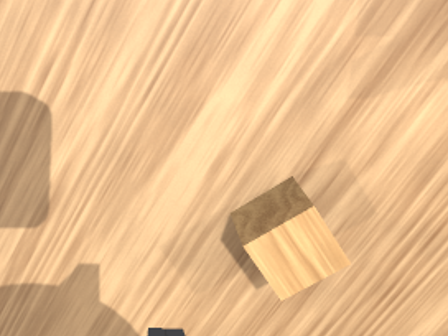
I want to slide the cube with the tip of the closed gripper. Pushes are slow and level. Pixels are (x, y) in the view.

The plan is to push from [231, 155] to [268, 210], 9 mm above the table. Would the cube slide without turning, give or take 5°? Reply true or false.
true
